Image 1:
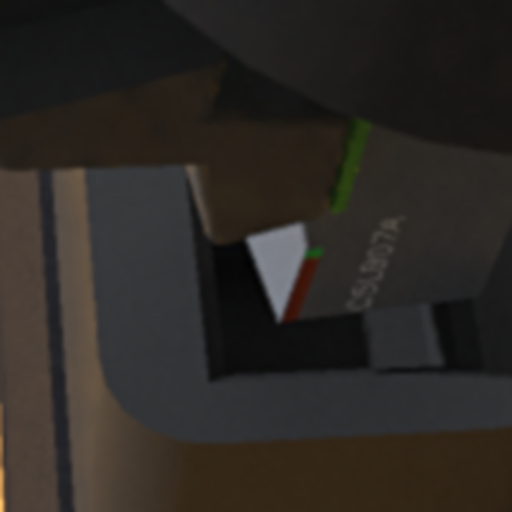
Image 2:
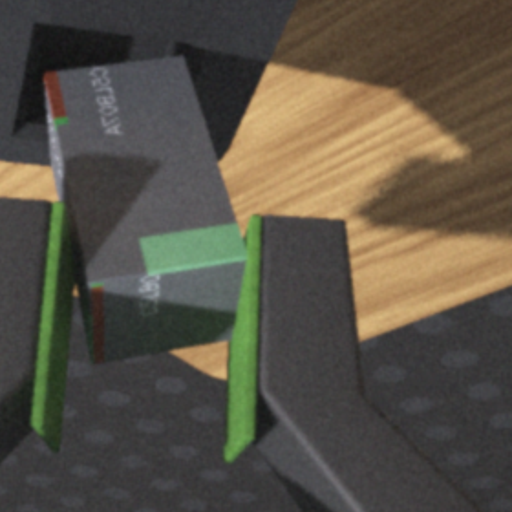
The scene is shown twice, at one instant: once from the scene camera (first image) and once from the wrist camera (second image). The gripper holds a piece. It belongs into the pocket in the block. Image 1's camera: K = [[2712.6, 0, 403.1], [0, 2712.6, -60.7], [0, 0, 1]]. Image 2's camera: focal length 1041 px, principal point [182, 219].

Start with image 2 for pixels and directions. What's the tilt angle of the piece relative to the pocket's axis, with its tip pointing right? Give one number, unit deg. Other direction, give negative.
-9
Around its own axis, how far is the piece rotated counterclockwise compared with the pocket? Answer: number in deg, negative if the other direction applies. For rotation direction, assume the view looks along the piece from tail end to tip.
+11
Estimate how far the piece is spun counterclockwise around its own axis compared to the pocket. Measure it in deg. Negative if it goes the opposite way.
+11
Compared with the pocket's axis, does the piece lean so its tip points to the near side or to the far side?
Far side
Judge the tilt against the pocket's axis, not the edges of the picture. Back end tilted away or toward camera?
toward
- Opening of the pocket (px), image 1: [331, 261]
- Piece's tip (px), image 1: [344, 227]
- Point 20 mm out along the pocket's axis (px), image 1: [359, 100]
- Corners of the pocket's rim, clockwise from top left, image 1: [206, 174], [427, 166], [461, 353], [227, 364]
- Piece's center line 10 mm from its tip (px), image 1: [377, 141]
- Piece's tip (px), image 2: [114, 111]
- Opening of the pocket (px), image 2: [105, 93]
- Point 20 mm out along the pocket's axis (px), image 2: [110, 222]
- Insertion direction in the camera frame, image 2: [-0.07, -0.81, 0.58]
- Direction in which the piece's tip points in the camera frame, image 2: [-0.23, -0.78, 0.58]
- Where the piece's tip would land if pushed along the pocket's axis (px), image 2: [113, 90]
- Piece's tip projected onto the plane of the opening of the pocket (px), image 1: [340, 253]
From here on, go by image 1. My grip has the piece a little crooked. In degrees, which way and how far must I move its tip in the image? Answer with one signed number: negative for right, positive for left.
-7°
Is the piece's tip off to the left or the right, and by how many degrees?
The left, 7°
